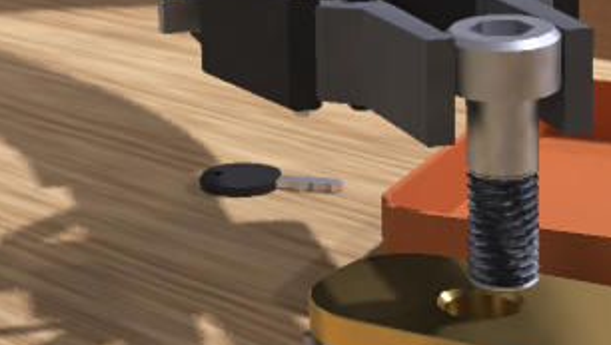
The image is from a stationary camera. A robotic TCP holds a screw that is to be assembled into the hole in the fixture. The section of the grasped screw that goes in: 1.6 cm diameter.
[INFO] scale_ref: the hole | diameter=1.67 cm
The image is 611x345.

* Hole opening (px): (481, 302)
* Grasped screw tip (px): (503, 279)
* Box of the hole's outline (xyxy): [443, 288, 519, 316]
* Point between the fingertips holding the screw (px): (510, 87)
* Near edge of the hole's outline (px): (481, 316)
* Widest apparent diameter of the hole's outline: 76 px
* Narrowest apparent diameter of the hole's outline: 28 px
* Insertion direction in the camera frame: [0.05, 0.97, 0.25]
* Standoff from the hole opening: 5.2 mm
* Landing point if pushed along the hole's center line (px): (503, 300)
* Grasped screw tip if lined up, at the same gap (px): (481, 280)

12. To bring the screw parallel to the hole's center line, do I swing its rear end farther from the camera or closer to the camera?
Farther

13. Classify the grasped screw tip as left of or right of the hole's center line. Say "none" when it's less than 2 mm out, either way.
Right

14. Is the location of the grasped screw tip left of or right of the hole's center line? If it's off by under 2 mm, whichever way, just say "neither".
Right

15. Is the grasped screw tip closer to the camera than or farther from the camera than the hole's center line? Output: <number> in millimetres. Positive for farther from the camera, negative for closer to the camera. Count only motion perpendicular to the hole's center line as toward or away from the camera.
1.2
